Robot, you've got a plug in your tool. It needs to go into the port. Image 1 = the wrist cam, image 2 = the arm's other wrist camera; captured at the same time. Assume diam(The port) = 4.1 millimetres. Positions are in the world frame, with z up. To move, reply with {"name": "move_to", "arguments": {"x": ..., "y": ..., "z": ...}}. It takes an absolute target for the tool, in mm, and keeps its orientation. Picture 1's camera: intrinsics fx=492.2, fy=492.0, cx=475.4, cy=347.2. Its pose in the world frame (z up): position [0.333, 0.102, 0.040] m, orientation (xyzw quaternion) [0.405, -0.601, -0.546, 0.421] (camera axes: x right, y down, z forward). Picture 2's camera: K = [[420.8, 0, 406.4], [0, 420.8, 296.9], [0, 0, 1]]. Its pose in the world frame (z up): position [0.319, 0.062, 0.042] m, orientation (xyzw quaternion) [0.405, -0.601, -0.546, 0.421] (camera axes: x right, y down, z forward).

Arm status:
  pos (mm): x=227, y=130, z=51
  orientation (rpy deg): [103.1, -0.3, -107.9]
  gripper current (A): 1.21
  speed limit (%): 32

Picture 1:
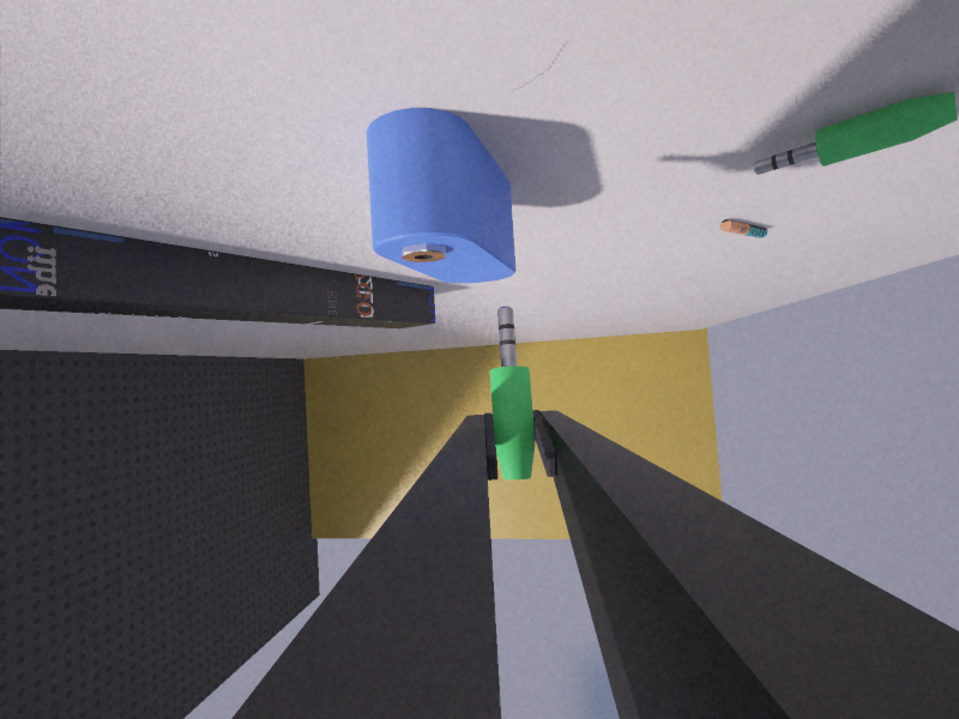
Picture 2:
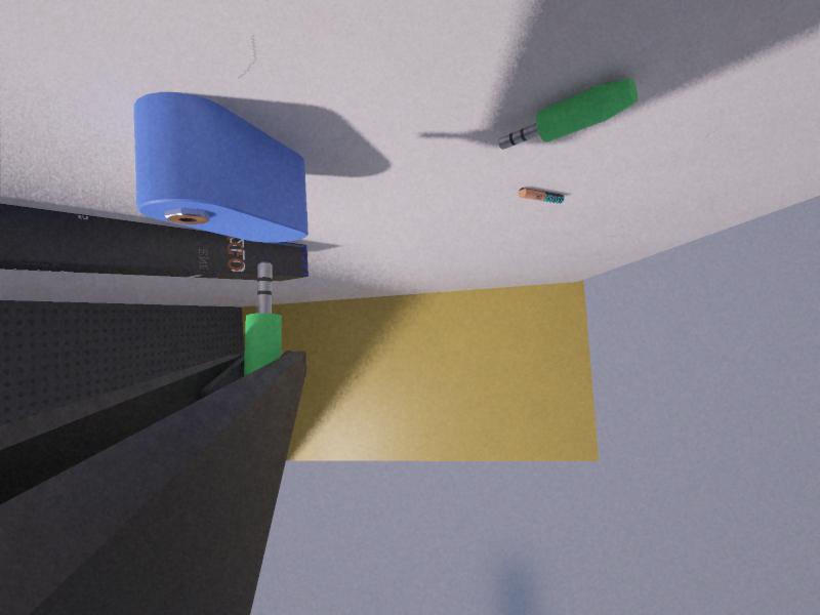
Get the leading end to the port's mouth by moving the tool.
{"name": "move_to", "arguments": {"x": 237, "y": 144, "z": 40}}
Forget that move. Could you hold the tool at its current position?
{"name": "move_to", "arguments": {"x": 227, "y": 130, "z": 51}}
